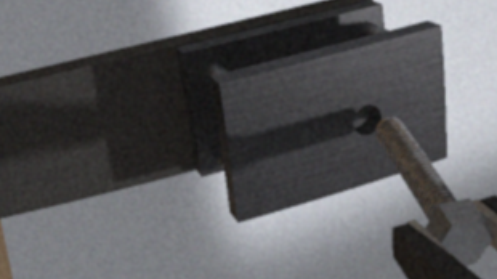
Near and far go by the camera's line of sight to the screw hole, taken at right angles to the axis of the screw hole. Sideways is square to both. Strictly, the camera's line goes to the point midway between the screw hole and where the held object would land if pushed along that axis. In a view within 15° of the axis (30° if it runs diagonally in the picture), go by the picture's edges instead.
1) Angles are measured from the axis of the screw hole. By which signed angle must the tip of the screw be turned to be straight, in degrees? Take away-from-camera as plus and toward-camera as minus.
-6.8°
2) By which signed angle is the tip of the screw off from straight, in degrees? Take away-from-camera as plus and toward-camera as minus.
+6.8°
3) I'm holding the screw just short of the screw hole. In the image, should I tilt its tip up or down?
Down
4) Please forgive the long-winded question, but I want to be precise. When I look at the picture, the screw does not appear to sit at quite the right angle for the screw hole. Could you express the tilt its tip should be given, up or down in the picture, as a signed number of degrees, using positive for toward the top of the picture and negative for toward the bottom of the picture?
-11.6°
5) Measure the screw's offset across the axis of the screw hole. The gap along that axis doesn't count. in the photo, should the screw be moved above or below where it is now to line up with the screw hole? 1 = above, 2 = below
2
